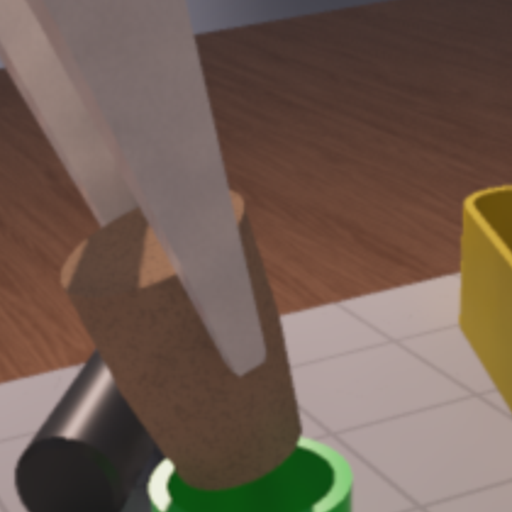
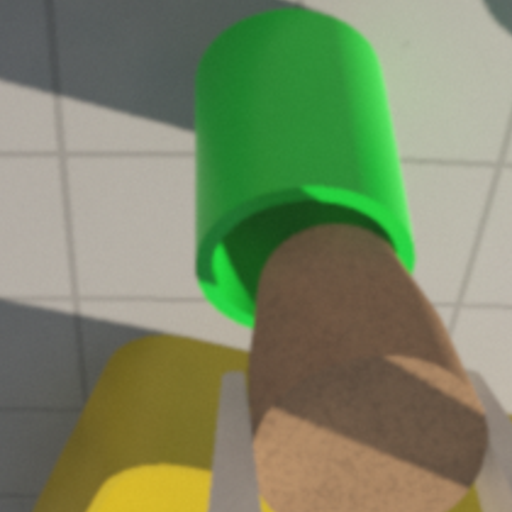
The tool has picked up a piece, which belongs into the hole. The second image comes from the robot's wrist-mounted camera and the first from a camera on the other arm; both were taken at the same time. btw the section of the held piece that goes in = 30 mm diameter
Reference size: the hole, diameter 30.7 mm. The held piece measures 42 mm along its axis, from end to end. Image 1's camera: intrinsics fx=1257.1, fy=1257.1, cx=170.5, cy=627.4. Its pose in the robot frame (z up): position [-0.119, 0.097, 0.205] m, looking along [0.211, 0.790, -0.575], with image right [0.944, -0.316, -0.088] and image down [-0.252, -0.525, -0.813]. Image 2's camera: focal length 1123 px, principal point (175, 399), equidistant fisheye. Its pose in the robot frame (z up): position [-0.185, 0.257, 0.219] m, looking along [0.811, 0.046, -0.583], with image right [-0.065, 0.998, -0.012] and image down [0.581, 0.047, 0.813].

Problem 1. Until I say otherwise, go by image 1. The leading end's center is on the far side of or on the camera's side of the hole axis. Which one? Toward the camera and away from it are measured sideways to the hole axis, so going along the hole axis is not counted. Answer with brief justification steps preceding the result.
Image 1: leading end at (239, 447), hole at (250, 479)
Image 2: leading end at (331, 289), hole at (305, 267)
Let g be the gap along the axis, d the offset away from image 1's camera, and s the offset to the right in image 1
s ≈ -1.7 mm
In image 1 it looks 6.0 mm out along the axis: 0.88 g + 0.48 d = 6.0
In image 2 it looks 3.9 mm across the axis (right is positive): 0.85 d - 0.52 s = 3.9
Solving: g = 4.9 mm, d = 3.5 mm
Answer: far side

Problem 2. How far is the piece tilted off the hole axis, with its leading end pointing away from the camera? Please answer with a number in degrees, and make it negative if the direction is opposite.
6

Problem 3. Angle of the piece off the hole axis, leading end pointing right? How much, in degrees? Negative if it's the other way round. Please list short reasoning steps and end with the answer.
Leading end at (239, 447)
30 mm back along its center line: (178, 304)
If it were straight, that would be at (228, 286)
The difference has a component of 51.5 px left
At about 6.01 px/mm, that's 51.5 / 6.01 = 8.6 mm
Its back end leans asin(8.6 / 30) = 17° that way, so its leading end points right
Answer: 17
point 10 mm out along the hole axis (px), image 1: (247, 429)
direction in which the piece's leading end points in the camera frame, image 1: [0.37, 0.70, 0.61]
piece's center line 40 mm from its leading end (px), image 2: (369, 445)
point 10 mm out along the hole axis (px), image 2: (309, 313)
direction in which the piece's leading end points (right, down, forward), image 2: [-0.01, -0.60, 0.80]
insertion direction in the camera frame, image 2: [0.01, -0.81, 0.58]
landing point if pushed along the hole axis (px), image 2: (329, 267)
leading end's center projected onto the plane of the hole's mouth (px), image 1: (240, 470)
